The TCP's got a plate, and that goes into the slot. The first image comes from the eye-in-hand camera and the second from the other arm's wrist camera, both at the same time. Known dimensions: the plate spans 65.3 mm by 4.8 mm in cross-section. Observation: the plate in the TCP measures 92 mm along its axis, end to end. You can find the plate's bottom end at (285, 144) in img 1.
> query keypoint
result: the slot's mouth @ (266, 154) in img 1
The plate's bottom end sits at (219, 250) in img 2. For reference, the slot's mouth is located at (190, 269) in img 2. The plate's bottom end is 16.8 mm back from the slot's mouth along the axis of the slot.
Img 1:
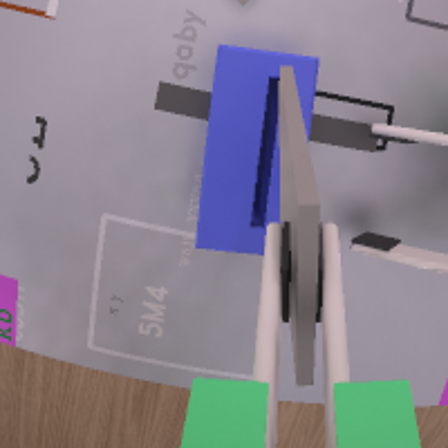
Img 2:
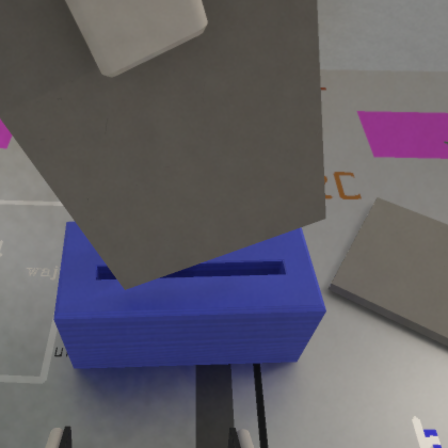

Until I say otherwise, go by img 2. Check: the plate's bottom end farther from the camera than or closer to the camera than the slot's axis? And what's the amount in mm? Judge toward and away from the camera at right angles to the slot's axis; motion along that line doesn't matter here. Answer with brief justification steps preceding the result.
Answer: Leading end at (219, 250), slot at (190, 269)
Gap along the axis ≈ 16.8 mm
Pushed straight in, it lands at (214, 281)
Its miss has a component of 9.0 px closer to the camera
Scale that way ≈ 2.31 px/mm
Offset = 9.0 / 2.31 = 3.9 mm
Answer: 3.9 mm closer
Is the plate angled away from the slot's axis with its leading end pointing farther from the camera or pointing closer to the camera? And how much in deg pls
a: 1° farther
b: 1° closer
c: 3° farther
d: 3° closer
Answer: c
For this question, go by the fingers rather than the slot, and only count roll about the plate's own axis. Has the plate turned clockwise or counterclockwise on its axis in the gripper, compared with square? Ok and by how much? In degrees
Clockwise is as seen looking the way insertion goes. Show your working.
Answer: Across its leading end, its midline runs from (124, 284) to (322, 213)
Square in the fingers, that would run from (124, 285) to (322, 213)
So it's rolled about 0°
Answer: 0°
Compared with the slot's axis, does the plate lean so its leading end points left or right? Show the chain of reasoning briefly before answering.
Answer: Leading end at (219, 250)
50 mm back along its center line: (171, 116)
If it were straight, that would be at (243, 105)
The difference has a component of 70.1 px left
At about 4.52 px/mm, that's 70.1 / 4.52 = 15.5 mm
Its tail end leans asin(15.5 / 50) = 18° that way, so its leading end points right
Answer: right
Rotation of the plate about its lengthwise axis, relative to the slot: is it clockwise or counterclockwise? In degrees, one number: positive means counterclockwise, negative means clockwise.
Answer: +9
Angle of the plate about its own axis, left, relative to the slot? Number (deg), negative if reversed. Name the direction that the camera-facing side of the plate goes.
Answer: -9
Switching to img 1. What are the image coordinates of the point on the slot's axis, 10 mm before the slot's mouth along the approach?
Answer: (268, 158)
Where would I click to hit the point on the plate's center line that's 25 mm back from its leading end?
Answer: (289, 176)
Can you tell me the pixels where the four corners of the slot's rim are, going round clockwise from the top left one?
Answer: (269, 76), (283, 78), (264, 228), (250, 227)
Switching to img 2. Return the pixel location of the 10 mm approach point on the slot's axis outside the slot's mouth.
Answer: (192, 251)
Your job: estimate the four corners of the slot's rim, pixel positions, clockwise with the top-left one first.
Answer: (96, 265), (283, 260), (286, 273), (95, 279)
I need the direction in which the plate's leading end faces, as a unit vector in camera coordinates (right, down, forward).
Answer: [0.32, 0.55, 0.77]
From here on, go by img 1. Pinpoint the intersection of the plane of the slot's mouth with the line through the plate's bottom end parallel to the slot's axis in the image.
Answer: (281, 137)
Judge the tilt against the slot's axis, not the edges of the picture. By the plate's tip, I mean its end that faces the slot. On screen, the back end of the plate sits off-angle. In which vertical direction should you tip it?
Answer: Up
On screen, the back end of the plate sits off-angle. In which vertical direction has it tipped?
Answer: Down
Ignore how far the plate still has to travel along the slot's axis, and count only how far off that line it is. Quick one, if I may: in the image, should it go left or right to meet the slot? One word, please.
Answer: left
